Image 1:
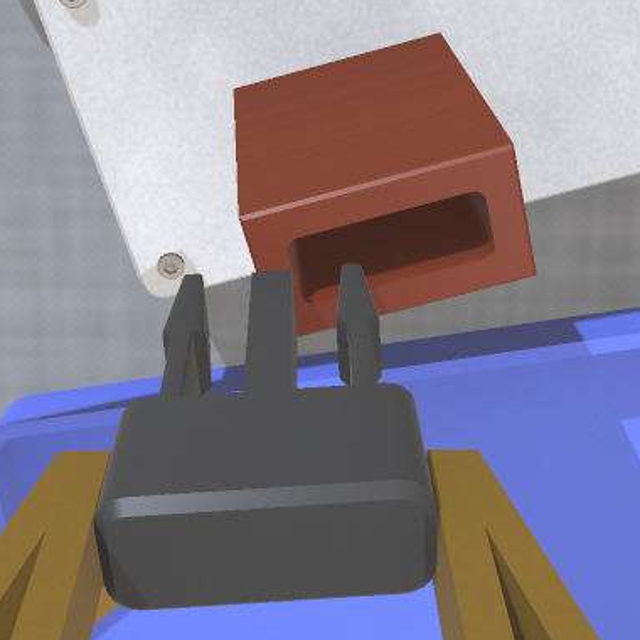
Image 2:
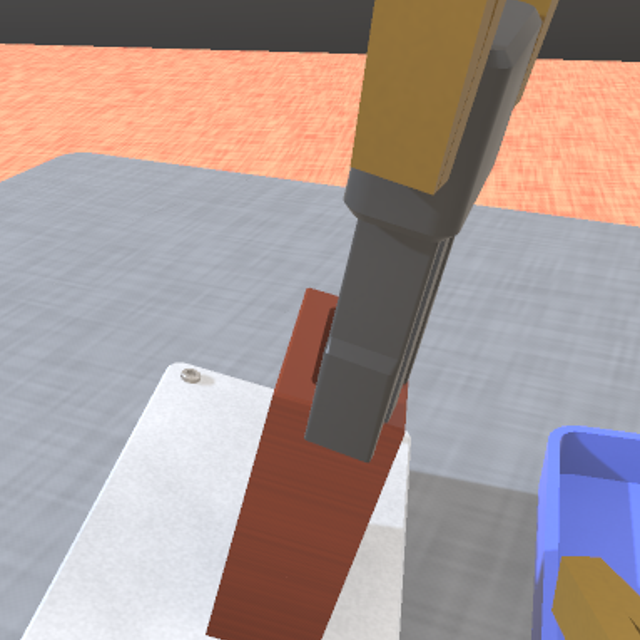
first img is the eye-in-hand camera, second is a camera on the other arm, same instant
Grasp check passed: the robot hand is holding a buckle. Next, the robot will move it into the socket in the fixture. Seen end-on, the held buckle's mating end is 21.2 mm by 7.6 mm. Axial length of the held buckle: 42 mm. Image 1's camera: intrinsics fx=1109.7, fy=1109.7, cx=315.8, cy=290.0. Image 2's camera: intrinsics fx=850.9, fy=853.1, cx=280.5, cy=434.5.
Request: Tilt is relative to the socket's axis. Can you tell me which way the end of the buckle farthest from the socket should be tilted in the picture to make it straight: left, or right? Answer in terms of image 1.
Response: Right

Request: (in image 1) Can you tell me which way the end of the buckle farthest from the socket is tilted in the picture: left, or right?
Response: Left

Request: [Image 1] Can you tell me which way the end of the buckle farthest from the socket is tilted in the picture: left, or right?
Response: Left

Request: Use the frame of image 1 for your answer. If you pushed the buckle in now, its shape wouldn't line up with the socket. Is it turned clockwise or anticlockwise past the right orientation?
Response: It's turned clockwise past it.

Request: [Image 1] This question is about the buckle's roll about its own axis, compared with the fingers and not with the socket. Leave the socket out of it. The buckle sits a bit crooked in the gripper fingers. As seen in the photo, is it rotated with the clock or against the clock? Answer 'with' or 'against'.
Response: against

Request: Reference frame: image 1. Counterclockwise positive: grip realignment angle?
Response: -4.2°

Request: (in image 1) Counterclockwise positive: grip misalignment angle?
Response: +4.2°

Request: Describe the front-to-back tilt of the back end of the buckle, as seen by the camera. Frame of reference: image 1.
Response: Leaning toward the camera

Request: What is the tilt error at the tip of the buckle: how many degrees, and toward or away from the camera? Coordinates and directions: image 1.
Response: 3.0° away from the camera

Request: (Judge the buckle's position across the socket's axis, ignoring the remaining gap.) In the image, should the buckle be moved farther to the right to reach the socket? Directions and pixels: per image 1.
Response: Yes

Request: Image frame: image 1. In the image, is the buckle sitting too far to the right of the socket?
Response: No

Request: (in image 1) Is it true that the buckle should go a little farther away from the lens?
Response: No
